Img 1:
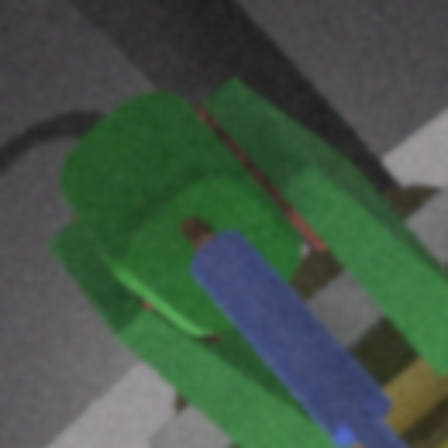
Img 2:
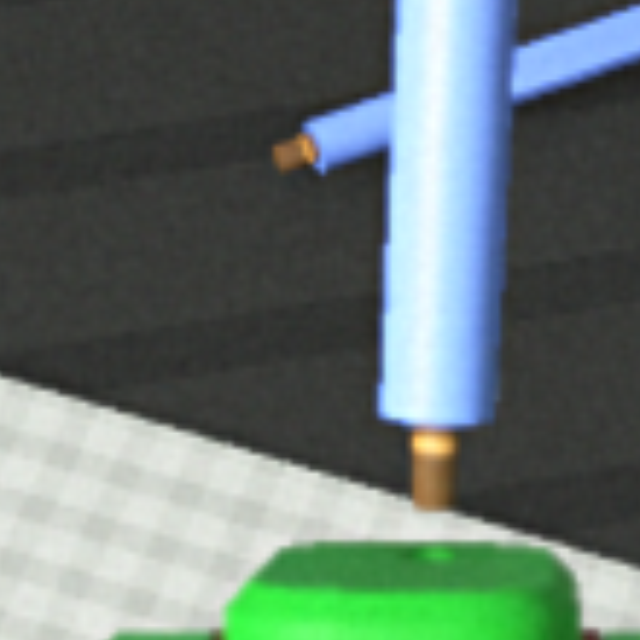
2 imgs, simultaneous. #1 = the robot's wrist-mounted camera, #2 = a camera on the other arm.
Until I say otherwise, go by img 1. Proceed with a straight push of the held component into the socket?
No. Swing the held component's back end 3° left and 4° towards the camera, pivoting on its tip. Twist it 4° clockwise, as seen from its back end. Shift the held component 4.9 mm away from the camera. Then push it straight in.
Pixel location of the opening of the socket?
(201, 235)
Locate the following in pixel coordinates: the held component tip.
(192, 226)
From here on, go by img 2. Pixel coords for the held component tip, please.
(433, 506)
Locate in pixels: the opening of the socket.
(426, 554)
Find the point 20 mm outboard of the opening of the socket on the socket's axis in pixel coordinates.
(428, 215)
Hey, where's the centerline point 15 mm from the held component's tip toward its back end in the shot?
(445, 261)
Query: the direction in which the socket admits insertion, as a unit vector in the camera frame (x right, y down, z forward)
[-0.01, 0.98, 0.20]
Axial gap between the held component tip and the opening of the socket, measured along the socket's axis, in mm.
2.4 mm
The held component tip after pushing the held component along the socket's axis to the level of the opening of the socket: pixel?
(433, 545)
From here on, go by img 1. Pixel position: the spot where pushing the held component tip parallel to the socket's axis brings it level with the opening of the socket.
(183, 214)
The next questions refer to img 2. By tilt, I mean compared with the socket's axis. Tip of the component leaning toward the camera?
No
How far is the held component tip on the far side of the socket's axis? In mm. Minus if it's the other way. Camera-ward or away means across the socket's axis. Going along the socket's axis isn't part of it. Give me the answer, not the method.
+4.9
